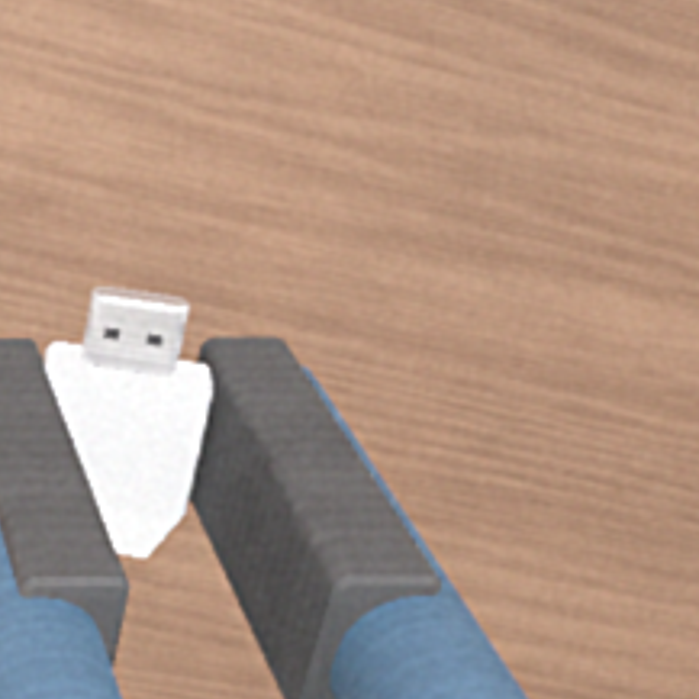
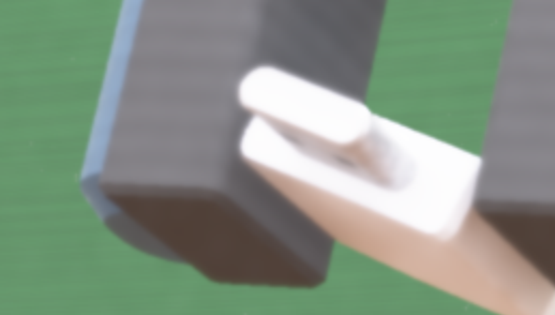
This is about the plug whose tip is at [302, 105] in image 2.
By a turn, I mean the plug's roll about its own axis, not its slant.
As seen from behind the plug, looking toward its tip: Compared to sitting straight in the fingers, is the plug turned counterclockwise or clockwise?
counterclockwise
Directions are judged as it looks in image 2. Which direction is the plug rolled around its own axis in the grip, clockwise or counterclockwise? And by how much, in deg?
clockwise, 18.3°
